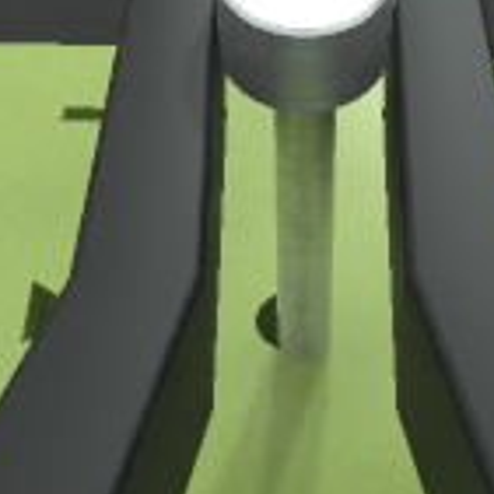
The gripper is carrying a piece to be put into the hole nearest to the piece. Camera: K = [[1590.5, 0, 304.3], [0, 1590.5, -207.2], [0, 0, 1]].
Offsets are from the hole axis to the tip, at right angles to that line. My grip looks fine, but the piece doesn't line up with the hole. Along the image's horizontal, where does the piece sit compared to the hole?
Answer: To the right of it.
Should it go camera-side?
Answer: No.
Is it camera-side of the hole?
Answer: Yes.
